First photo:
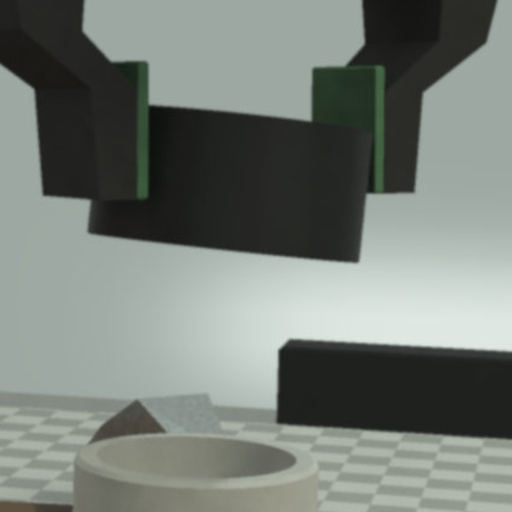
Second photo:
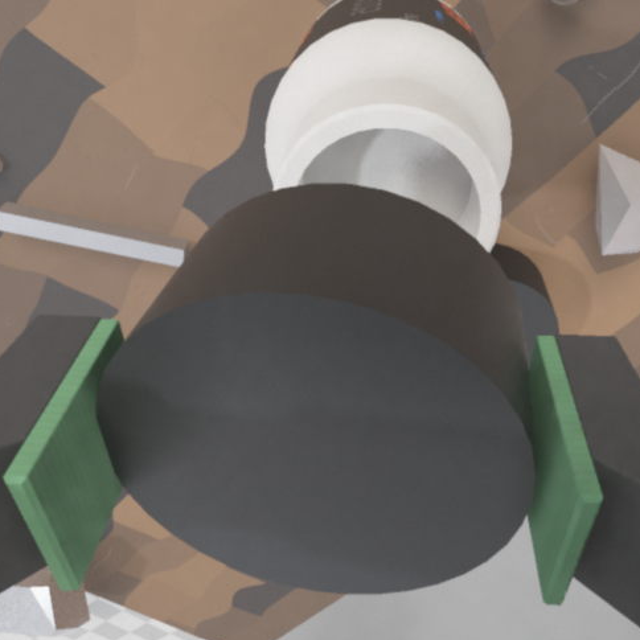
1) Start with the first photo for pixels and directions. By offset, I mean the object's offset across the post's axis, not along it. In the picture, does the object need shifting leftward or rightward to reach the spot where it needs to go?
It needs shifting leftward.
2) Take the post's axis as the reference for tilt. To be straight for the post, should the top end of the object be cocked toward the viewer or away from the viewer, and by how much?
Toward the viewer, 5°
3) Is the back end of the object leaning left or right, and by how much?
Right, 5°
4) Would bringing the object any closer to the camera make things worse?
No
